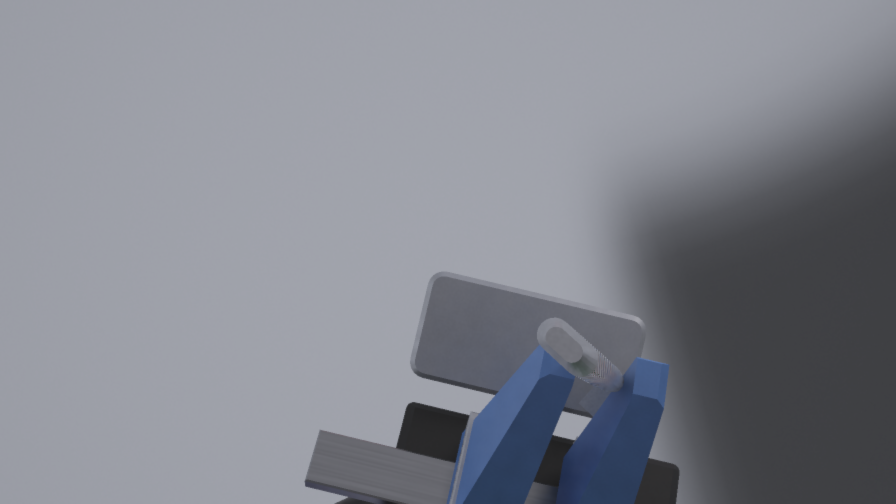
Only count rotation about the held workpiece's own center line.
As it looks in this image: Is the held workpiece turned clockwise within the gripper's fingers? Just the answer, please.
Yes

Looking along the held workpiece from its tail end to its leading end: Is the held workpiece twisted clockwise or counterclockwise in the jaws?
Counterclockwise

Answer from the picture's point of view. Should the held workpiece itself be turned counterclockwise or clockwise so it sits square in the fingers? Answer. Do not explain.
Counterclockwise

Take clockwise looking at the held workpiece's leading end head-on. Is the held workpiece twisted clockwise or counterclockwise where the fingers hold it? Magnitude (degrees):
30 deg clockwise

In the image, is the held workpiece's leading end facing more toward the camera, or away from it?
Toward
